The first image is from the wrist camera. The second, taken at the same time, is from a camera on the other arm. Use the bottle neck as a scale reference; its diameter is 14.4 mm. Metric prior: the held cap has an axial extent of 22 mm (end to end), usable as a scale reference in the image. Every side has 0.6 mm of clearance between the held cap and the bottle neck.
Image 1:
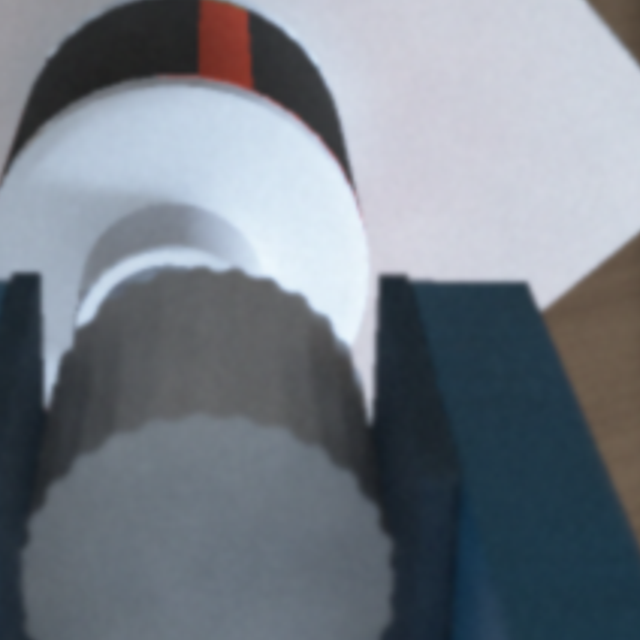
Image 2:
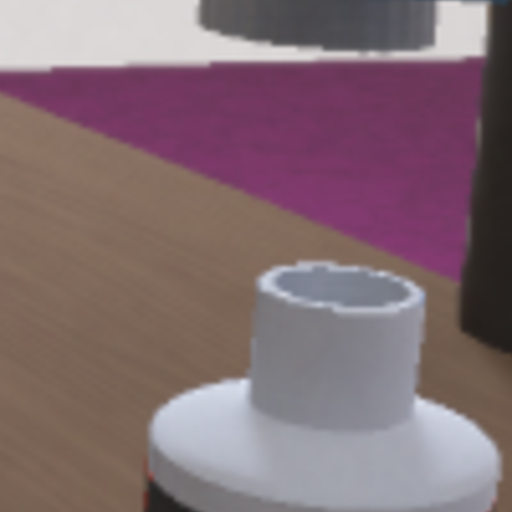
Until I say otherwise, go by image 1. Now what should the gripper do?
Shift the held cap 3 mm to the left and 3 mm further from the camera. Then guide it straight on.
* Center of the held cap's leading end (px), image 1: (207, 415)
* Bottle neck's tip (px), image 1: (170, 341)
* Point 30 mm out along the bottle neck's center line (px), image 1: (160, 527)
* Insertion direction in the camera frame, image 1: [0.03, -0.44, 0.90]
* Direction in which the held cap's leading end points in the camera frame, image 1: [0.03, -0.44, 0.90]
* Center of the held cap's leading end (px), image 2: (315, 32)
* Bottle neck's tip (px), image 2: (342, 286)
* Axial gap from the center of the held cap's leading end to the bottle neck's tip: 21 mm
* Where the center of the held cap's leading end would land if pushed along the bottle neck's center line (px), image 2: (295, 277)
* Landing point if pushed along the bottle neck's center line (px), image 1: (208, 298)
